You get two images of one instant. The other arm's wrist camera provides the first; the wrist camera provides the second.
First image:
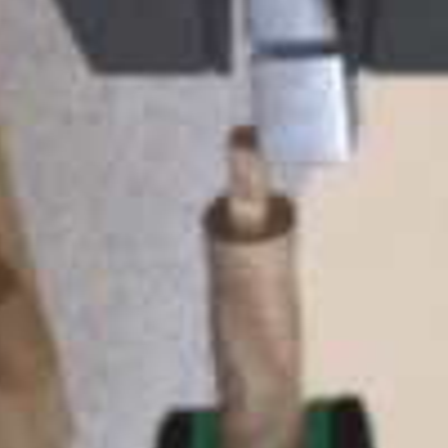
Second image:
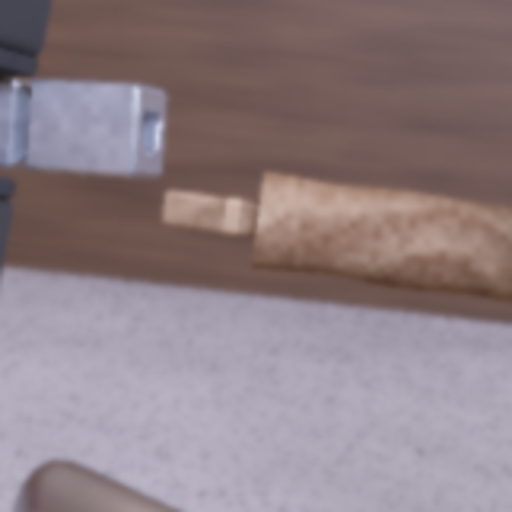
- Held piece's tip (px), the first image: (245,136)
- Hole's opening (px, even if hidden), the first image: (311,146)
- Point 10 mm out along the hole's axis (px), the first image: (323,275)
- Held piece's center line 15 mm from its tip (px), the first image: (254,306)
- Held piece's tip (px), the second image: (165,206)
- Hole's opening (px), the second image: (151,132)
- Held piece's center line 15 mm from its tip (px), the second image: (369,235)
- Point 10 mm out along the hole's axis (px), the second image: (289,140)
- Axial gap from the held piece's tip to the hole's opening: 0.5 mm
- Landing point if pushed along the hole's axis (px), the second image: (159,206)
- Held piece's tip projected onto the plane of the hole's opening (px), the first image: (244,130)
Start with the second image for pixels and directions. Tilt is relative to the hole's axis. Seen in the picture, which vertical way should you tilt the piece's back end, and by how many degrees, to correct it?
Up, 4°
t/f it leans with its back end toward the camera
false
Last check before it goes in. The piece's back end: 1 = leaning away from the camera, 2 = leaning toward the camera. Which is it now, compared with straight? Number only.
1
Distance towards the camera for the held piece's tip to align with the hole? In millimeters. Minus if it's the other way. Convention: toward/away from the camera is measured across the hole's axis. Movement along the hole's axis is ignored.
+3.8
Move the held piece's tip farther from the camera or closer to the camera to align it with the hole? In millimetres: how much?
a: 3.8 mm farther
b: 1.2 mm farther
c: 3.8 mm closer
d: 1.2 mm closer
c
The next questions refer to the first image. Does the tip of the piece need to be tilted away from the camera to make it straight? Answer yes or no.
yes
